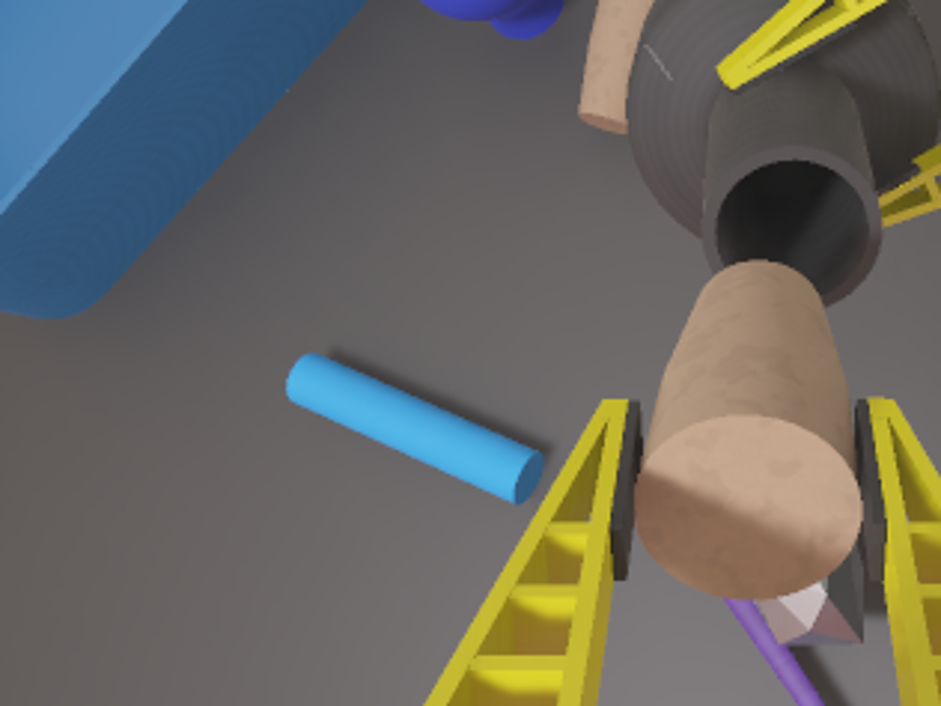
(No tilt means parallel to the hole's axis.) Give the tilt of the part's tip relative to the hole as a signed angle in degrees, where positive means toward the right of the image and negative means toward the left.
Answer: +2°
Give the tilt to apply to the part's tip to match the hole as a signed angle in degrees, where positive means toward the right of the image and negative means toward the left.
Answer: -2°
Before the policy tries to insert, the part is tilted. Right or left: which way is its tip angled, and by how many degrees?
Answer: Right, 2 degrees
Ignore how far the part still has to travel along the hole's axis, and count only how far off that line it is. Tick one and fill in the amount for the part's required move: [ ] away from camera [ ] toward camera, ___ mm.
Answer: Toward camera, 1 mm
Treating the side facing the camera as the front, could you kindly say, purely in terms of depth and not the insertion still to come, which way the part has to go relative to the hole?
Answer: Toward the front
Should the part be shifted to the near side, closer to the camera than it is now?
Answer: Yes
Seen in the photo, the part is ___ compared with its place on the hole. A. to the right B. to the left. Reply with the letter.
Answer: B
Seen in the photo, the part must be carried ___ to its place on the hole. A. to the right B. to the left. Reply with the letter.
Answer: A
